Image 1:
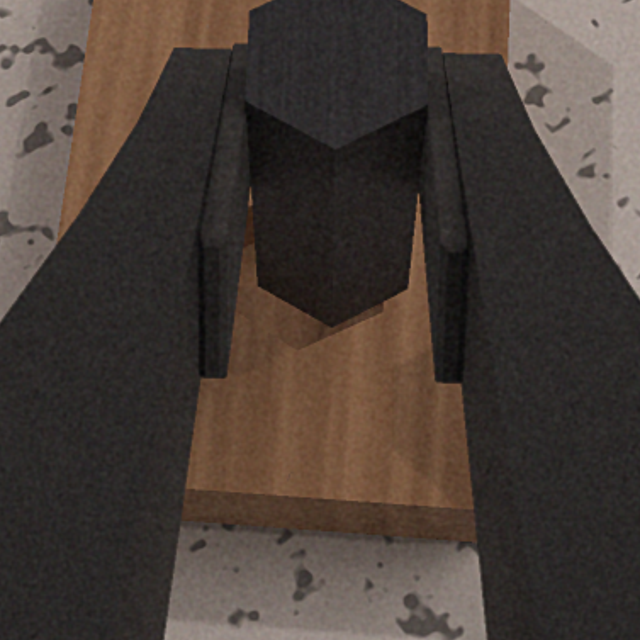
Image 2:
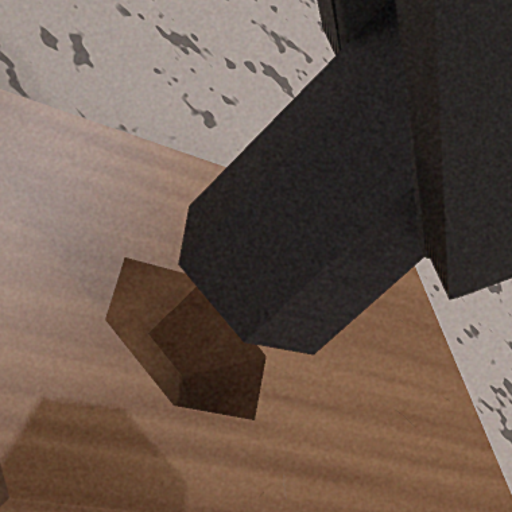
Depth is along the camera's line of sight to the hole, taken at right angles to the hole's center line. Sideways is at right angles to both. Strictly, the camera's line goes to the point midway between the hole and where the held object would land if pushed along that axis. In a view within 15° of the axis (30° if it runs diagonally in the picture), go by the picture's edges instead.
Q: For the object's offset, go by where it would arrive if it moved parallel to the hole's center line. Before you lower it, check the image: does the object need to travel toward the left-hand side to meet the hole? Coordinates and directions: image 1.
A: Yes

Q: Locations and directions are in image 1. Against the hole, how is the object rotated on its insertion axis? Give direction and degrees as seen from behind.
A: Anticlockwise 3°

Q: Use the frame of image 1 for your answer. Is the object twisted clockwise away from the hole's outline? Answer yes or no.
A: No

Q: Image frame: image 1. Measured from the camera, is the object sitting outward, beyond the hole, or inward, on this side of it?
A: Inward

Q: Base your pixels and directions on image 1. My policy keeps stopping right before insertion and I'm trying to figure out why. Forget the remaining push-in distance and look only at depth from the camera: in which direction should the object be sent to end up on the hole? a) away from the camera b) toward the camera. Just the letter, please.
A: a
